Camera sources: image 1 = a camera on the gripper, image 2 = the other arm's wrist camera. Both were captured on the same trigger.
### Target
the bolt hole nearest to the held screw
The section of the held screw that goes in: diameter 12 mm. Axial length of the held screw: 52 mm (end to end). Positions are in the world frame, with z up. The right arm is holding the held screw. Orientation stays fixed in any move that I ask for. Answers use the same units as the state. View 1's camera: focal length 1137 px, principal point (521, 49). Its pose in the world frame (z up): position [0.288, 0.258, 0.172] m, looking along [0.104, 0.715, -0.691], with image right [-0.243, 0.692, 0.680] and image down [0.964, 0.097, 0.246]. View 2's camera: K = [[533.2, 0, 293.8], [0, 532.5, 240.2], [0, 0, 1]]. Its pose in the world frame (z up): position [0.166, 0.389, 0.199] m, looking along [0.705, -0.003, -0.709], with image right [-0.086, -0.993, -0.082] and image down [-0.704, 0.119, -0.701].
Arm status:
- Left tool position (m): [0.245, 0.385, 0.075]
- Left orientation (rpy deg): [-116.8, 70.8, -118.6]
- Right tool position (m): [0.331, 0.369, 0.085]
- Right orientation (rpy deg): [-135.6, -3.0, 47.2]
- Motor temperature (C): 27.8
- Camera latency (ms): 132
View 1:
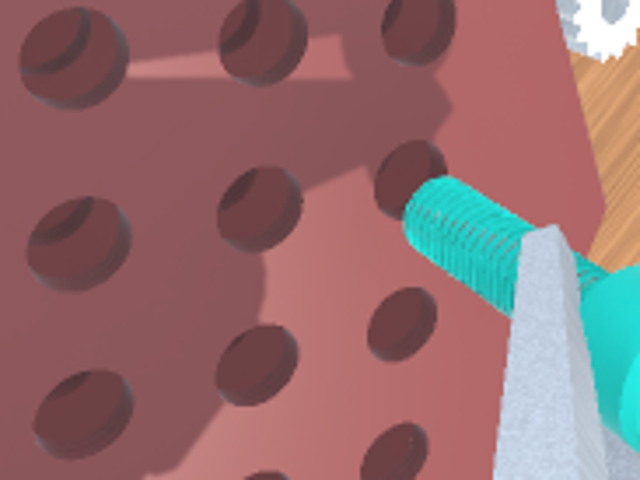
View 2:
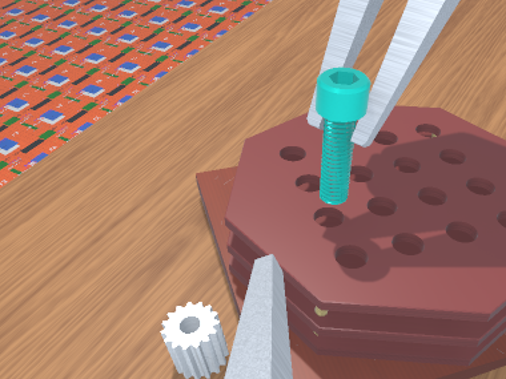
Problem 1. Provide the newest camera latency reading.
132 ms
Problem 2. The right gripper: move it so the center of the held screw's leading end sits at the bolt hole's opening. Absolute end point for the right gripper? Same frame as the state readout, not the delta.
[0.329, 0.371, 0.075]
